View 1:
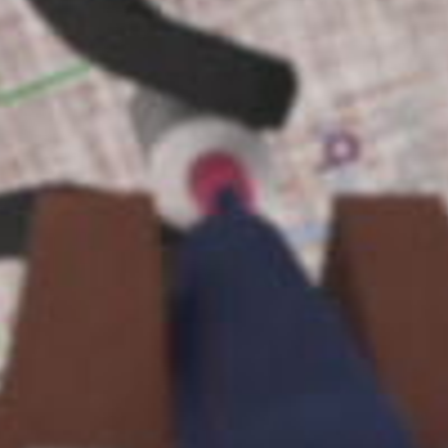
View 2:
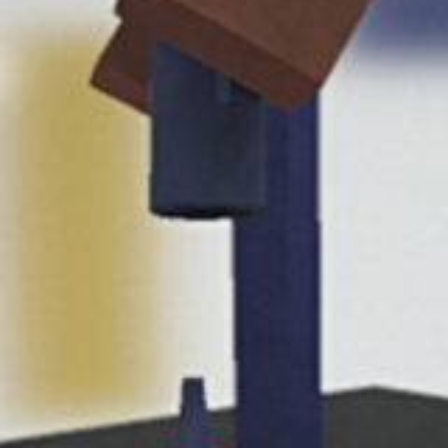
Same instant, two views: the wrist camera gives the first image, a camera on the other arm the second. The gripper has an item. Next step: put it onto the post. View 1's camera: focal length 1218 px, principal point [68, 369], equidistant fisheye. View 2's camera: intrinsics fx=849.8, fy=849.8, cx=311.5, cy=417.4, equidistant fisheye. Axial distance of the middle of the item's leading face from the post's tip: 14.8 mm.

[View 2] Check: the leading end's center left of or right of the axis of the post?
right
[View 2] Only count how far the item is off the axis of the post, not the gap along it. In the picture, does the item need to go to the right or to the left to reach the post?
It needs to go to the left.
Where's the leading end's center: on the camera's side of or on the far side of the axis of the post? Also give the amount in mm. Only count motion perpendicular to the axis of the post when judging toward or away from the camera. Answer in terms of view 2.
camera's side, 2 mm
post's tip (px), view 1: [233, 215]
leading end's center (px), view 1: [232, 265]
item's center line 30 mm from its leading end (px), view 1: [287, 393]
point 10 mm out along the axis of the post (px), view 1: [246, 240]
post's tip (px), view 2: [192, 377]
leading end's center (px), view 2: [207, 213]
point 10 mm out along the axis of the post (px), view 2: [191, 267]
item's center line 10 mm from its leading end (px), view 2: [207, 106]
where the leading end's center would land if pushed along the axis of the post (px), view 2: [208, 377]
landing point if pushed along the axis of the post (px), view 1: [214, 225]
